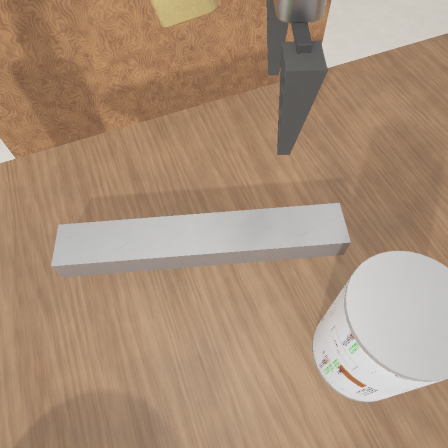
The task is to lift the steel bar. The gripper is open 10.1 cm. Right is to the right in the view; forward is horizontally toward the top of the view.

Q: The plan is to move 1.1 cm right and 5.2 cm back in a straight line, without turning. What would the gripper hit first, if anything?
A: Nothing
